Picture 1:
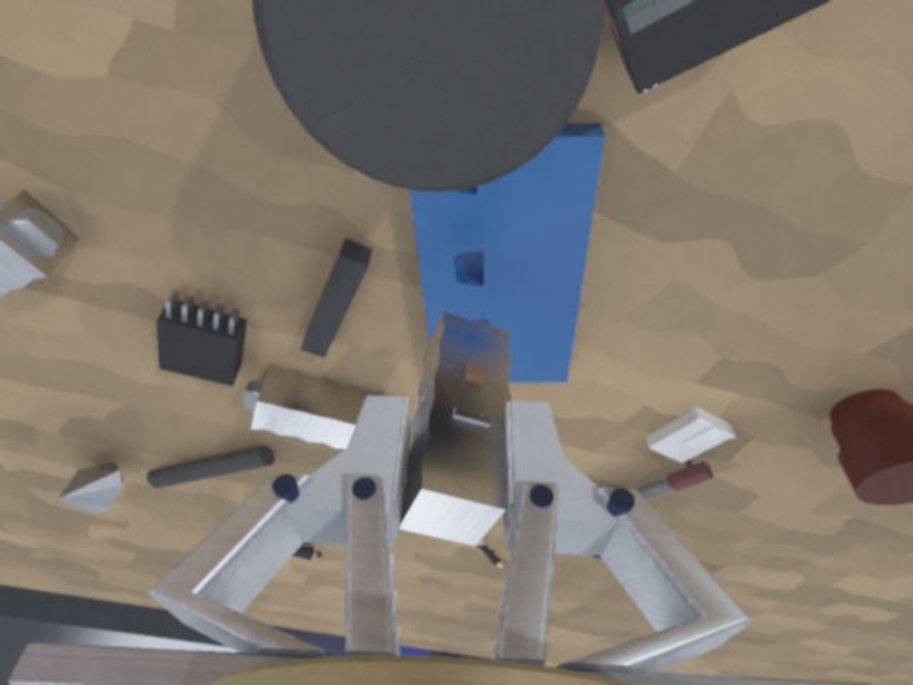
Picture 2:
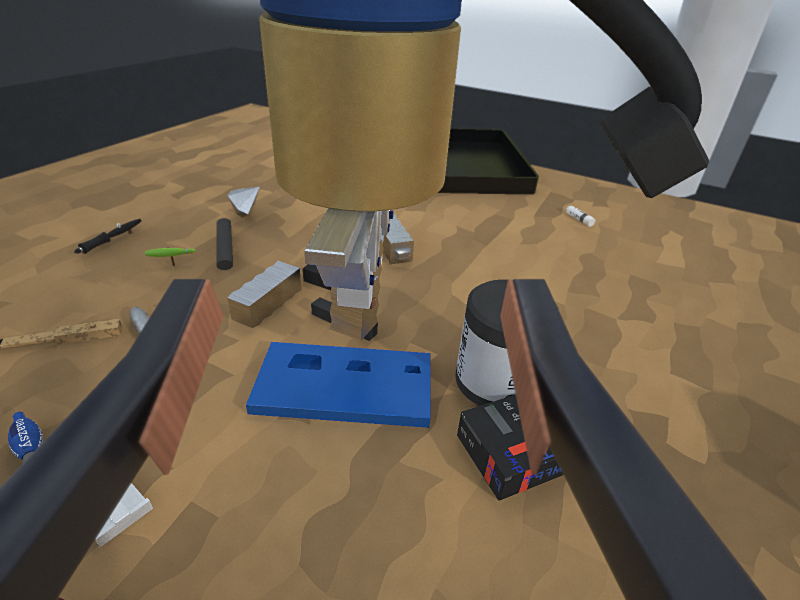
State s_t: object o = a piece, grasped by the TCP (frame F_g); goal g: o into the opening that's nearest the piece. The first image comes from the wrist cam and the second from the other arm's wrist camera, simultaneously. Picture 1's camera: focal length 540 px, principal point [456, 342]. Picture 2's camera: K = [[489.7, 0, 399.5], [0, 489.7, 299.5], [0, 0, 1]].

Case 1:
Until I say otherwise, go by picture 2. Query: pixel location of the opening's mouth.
[359, 365]
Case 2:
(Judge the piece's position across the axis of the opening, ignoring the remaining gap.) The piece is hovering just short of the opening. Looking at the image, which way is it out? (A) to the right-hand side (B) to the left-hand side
B
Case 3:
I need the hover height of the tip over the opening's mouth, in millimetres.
23.0 mm
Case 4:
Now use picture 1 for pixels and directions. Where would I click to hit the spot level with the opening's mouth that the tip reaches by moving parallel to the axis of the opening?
[469, 277]
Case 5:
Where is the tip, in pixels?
[467, 331]
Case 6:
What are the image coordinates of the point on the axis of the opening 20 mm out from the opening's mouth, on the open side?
[467, 315]
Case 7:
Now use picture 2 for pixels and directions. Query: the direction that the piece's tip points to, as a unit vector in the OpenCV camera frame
[-0.09, 0.82, 0.56]
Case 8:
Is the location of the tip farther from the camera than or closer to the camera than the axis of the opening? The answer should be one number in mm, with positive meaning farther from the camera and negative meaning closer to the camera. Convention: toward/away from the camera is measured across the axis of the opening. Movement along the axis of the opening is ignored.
0.6
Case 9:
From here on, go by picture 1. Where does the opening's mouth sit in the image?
[469, 269]
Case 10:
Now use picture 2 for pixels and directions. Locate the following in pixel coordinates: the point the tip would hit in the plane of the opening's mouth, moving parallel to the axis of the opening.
[353, 364]
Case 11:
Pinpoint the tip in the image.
[353, 333]
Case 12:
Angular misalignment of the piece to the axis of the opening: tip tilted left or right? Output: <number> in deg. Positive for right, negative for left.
-3
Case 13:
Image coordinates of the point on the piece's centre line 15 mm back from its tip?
[354, 311]
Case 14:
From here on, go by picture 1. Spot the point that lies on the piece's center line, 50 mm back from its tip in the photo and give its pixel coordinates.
[452, 491]
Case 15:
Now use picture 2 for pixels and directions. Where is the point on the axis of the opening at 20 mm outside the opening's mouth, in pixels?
[359, 338]
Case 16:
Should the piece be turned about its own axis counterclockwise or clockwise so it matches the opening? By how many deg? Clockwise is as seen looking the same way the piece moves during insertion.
counterclockwise, 22°
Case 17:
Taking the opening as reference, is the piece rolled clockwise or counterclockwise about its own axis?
clockwise
